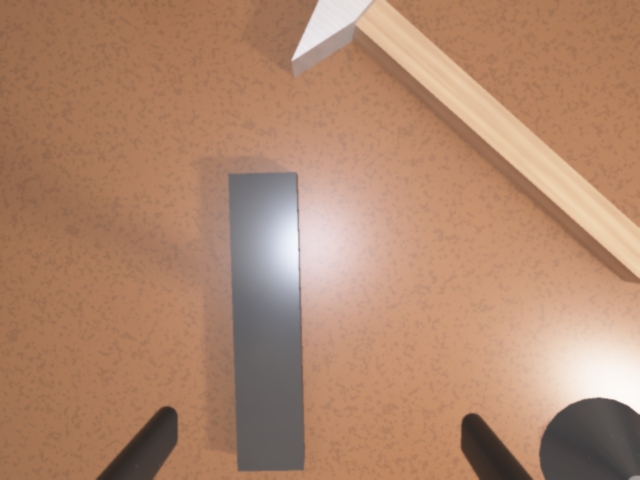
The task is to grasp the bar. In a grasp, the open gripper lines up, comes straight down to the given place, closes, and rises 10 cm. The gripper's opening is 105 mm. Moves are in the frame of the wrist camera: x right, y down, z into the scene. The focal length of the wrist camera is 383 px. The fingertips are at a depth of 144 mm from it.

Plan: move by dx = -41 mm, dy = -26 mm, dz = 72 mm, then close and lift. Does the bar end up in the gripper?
Yes

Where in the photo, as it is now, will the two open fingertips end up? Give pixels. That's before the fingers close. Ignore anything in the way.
(152, 318) and (339, 322)
